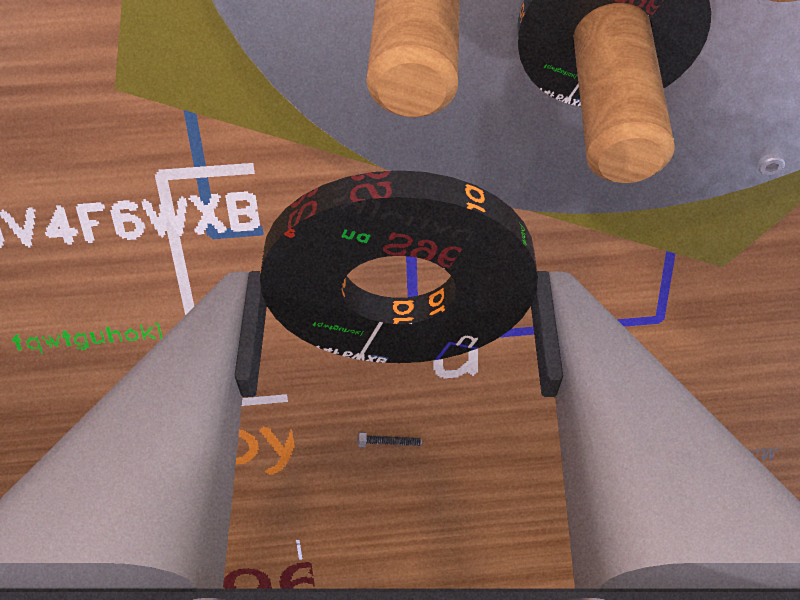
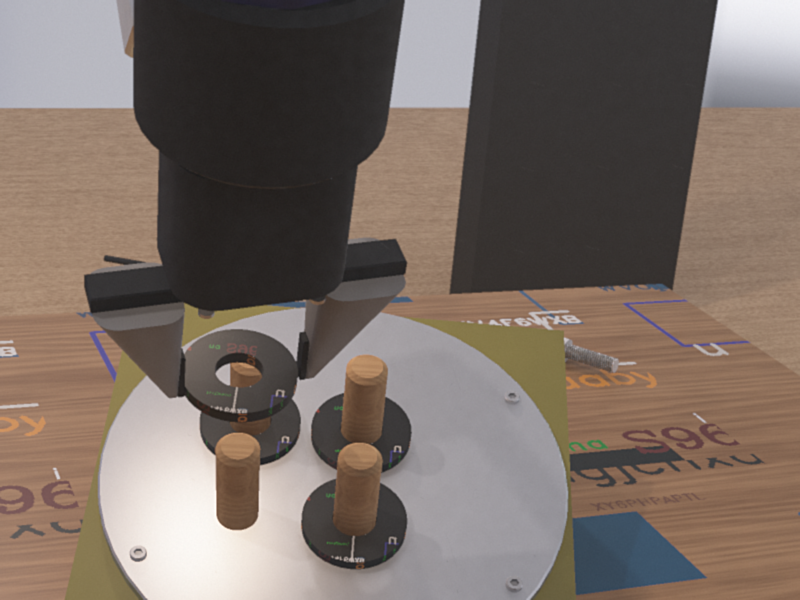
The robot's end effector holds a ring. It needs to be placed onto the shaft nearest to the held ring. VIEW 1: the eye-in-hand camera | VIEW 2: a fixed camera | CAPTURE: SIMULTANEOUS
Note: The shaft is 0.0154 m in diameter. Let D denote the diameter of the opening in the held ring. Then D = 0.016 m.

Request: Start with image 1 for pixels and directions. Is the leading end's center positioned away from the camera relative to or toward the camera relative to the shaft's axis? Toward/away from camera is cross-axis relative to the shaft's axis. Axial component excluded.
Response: away
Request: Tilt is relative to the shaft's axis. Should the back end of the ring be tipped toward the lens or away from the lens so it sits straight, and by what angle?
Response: Away from the lens, 2°
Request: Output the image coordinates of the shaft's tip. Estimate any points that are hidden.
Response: (411, 90)
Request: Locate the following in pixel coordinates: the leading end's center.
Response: (398, 264)
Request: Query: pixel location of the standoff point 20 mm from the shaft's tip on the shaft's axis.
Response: (405, 179)
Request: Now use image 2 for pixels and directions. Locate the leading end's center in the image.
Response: (238, 380)
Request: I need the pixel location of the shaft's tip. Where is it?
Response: (237, 446)
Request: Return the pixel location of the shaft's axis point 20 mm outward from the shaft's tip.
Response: (238, 408)
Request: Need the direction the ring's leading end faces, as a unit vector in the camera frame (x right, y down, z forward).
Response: [-0.12, 0.73, 0.67]
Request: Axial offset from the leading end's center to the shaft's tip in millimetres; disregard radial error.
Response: 35.4 mm
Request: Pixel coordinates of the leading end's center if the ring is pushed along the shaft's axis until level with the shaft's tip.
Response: (238, 448)
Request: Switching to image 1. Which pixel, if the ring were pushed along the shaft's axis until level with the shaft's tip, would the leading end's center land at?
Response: (410, 95)
